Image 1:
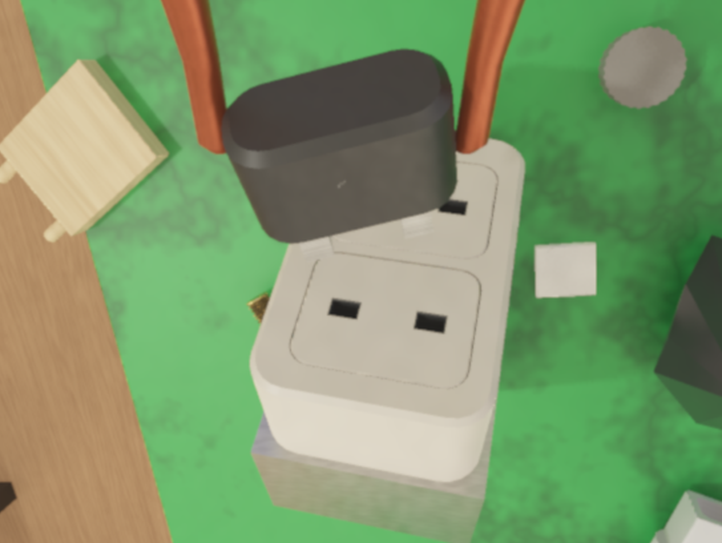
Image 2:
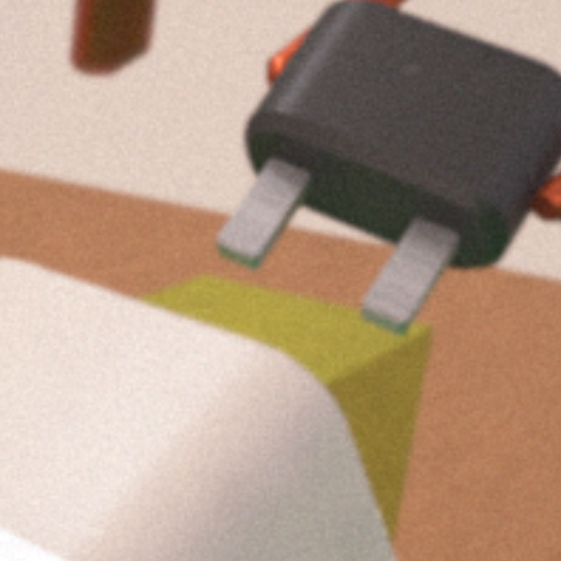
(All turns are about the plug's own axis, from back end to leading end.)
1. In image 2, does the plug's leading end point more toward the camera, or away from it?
toward
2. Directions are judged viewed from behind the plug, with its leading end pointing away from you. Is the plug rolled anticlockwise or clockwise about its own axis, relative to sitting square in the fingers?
anticlockwise
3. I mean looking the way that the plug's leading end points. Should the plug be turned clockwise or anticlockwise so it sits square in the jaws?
clockwise
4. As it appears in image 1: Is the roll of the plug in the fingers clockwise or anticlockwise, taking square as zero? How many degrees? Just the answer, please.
anticlockwise, 9°
